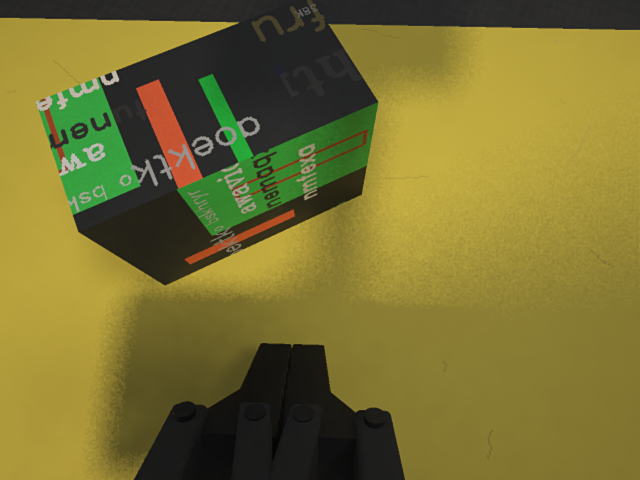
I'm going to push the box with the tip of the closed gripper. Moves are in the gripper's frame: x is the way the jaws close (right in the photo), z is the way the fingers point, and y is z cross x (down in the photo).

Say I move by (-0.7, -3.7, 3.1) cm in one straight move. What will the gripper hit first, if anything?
The box

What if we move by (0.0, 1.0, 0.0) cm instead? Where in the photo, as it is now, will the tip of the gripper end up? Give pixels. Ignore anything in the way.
(292, 403)

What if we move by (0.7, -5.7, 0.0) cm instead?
(318, 181)

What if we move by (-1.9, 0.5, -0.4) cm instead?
(225, 400)

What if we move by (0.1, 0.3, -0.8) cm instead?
(295, 406)

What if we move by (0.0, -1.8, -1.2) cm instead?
(287, 349)
